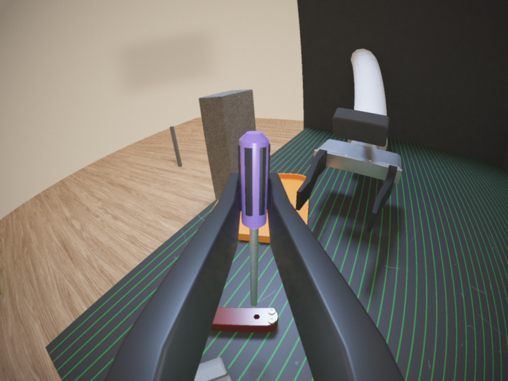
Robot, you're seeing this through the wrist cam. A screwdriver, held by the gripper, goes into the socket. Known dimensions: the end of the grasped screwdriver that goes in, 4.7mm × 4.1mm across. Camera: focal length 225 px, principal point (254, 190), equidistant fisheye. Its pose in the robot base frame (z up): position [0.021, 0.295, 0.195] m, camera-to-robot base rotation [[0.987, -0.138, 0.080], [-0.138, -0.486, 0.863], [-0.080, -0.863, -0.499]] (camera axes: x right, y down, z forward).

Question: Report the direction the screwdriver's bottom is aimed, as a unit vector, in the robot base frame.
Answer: [-0.09, -0.04, -1.00]

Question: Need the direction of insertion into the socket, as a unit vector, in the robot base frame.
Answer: [0.00, 0.00, -1.00]

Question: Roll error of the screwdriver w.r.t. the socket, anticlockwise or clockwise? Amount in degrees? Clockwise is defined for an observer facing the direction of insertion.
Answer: Hard to tell from this view: somewhere between 36° clockwise and 15° anticlockwise. A closer look or another angle would help.

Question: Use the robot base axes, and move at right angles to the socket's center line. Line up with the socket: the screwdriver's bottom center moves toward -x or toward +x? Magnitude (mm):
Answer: +x, 0.6 mm

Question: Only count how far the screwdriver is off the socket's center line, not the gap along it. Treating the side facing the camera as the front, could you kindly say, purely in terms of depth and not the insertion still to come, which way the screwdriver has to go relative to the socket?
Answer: Toward the back

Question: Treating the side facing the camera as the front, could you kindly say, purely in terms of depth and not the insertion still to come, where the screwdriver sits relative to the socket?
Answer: In front of it

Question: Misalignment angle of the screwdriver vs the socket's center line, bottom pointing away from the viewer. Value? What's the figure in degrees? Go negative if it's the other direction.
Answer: -2

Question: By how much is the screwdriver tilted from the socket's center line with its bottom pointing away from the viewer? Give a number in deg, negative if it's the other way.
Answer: -2

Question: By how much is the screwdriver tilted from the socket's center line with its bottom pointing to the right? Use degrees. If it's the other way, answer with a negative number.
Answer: -5

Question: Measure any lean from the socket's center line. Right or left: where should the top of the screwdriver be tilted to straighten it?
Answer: left
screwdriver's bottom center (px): (254, 304)
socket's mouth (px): (256, 316)
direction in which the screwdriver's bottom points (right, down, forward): [0.00, 0.89, 0.46]
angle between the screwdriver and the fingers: 90°
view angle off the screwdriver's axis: 34°
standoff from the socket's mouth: 40.5 mm
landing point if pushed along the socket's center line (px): (257, 327)
